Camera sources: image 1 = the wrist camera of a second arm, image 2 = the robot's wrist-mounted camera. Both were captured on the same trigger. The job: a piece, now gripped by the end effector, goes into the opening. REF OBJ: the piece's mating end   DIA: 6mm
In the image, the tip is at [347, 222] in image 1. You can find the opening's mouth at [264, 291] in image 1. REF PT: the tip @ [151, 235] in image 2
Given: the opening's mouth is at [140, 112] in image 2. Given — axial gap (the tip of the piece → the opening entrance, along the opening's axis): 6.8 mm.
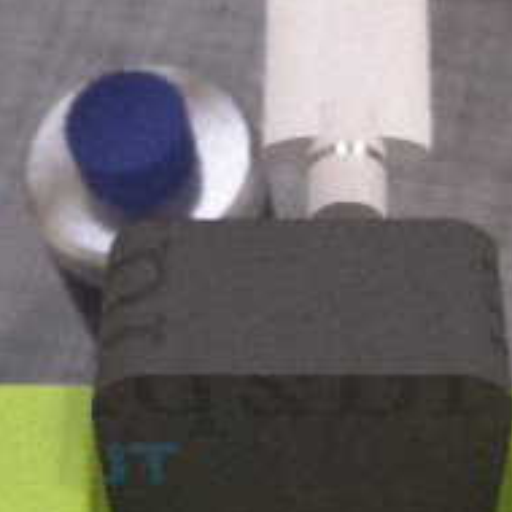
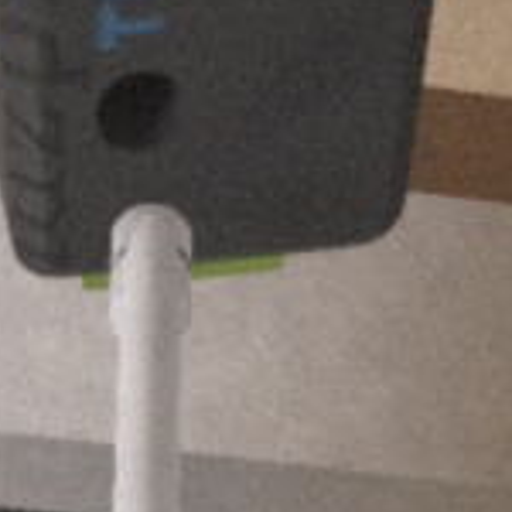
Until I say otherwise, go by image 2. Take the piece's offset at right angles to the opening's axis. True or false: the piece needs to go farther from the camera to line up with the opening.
False
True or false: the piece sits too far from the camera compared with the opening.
True
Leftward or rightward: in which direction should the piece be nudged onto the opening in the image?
Rightward
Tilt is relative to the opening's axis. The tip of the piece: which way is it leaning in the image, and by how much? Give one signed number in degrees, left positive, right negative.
-11°
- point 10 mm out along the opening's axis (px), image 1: [266, 196]
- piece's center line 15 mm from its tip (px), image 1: [347, 66]
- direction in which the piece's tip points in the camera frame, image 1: [-0.01, 0.90, -0.43]
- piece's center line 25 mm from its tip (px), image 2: [147, 462]
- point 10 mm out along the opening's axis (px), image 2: [165, 189]
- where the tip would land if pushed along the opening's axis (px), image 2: [135, 183]
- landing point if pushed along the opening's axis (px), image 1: [349, 289]
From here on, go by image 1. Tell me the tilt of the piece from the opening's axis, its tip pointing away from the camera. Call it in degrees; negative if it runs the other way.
11
